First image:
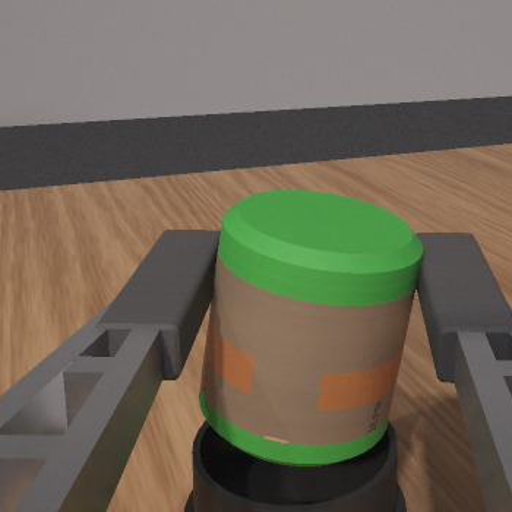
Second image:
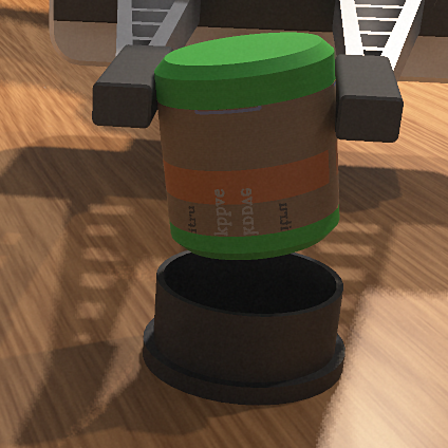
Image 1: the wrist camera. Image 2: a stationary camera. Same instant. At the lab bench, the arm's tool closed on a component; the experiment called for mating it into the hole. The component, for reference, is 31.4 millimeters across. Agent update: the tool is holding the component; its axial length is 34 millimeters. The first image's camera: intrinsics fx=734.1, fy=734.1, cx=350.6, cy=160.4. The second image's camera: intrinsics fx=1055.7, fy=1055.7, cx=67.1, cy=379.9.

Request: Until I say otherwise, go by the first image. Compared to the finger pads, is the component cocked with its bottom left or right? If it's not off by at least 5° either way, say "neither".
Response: Left

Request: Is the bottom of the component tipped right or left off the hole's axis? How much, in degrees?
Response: 9° left

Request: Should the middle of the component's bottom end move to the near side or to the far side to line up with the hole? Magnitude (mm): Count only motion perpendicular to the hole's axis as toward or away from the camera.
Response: 3 mm to the far side

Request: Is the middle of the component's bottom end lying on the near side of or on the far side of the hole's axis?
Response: Near side

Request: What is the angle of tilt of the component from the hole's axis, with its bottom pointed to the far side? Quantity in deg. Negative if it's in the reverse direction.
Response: 1

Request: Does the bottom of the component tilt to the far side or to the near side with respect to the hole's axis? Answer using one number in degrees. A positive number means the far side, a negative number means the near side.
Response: 1
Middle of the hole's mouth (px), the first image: [295, 440]
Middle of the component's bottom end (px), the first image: [293, 411]
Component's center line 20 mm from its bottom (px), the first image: [311, 302]
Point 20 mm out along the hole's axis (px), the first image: [295, 334]
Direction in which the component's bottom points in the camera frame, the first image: [-0.17, 0.96, 0.24]
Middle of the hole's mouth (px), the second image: [249, 277]
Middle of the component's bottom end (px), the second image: [254, 234]
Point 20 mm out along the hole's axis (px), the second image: [258, 176]
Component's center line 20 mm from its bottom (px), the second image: [247, 129]
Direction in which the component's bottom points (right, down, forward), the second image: [0.14, 0.89, 0.43]
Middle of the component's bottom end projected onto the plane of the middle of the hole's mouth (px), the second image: [250, 271]
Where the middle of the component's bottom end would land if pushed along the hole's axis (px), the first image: [293, 452]
